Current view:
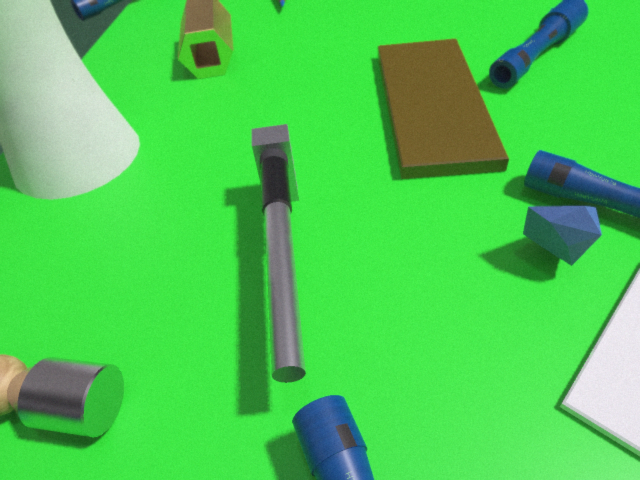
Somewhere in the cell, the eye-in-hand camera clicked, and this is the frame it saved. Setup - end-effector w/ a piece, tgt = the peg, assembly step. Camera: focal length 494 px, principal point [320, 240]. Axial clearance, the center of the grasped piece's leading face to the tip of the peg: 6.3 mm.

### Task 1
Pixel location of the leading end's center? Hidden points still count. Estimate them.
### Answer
[318, 410]
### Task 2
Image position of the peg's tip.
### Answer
[288, 374]
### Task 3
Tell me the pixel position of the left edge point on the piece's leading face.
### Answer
[291, 420]
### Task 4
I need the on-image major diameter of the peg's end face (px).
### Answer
34 px
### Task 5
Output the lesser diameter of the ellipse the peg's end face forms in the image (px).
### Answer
16 px
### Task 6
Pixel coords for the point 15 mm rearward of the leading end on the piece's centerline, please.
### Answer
[343, 471]
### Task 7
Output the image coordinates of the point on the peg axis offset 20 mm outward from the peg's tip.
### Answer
[295, 461]
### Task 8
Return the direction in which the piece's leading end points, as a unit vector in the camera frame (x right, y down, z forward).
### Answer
[-0.38, -0.69, 0.61]
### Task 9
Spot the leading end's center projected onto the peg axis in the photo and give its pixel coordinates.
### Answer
[290, 399]
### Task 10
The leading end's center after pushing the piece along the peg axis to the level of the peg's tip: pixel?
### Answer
[315, 385]
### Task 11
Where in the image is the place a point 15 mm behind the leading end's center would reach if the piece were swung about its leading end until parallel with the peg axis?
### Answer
[325, 475]
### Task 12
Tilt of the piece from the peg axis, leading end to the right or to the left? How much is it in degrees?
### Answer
Left, 16°
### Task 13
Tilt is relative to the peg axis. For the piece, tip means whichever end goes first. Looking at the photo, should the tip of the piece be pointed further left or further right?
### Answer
It should be pointed further right.
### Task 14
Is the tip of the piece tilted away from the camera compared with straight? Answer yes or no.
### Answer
no
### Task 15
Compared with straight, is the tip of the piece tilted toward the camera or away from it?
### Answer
The tip is tilted 2° toward the camera.
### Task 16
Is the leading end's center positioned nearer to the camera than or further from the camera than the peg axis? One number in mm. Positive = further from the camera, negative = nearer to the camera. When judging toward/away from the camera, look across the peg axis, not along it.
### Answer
7.2
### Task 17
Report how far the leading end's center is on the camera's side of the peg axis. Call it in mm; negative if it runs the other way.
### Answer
-7.2
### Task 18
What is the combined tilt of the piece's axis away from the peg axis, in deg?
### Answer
16°
